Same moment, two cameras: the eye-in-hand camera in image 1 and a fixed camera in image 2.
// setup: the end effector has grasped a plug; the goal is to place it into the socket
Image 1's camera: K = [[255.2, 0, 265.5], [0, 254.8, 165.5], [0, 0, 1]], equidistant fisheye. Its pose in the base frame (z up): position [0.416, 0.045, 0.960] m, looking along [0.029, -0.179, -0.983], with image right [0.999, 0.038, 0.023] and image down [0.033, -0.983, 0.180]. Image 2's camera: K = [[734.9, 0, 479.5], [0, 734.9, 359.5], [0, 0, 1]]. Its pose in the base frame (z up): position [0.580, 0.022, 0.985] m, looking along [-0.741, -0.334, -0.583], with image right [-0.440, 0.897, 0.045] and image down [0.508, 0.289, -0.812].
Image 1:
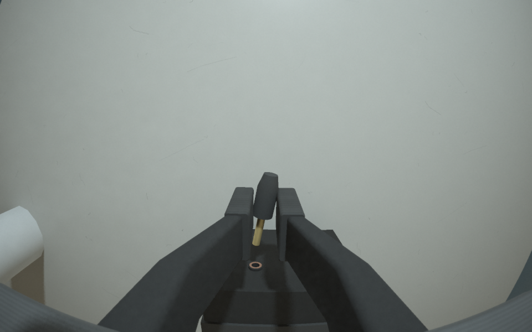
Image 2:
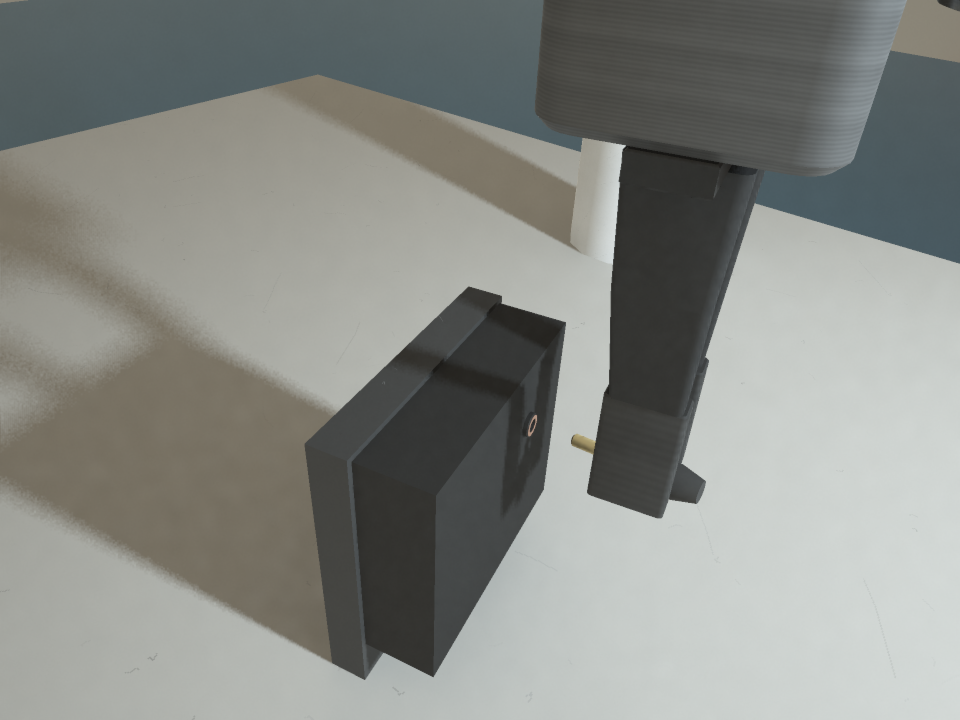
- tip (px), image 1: [255, 244]
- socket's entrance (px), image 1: [255, 265]
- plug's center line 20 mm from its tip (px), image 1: [262, 211]
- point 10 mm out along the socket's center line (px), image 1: [255, 249]
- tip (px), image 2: [573, 439]
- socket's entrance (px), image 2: [532, 425]
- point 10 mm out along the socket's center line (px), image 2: [563, 436]
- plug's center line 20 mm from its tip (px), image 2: [634, 464]
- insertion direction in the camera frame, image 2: [-0.90, -0.29, 0.33]
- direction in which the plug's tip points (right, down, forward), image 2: [-0.82, -0.31, 0.48]
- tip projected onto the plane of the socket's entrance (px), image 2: [532, 425]
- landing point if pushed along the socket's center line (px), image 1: [255, 265]
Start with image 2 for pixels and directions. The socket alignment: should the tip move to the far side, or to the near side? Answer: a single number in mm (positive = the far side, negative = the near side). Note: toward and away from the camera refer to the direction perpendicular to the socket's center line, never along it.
-0.2
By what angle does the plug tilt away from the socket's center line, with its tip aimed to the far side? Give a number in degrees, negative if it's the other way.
9
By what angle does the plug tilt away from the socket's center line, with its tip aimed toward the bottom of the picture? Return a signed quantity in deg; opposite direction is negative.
-3
